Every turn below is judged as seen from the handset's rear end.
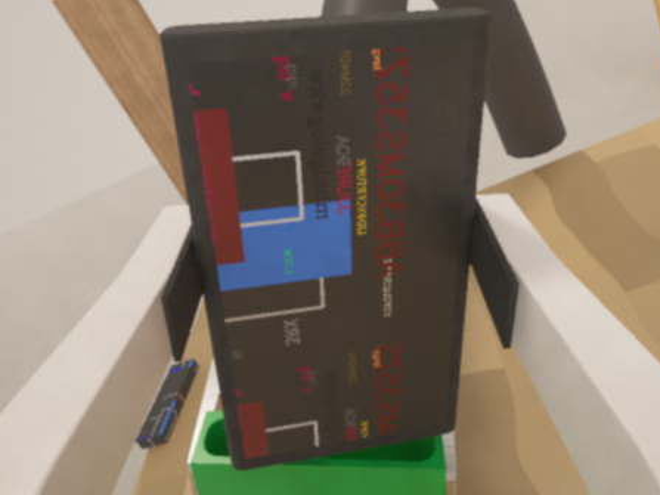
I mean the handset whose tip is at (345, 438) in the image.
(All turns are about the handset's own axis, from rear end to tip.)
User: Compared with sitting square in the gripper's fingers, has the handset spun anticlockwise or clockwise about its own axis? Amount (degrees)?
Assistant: Anticlockwise, 8 degrees
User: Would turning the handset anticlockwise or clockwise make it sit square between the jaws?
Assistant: Clockwise
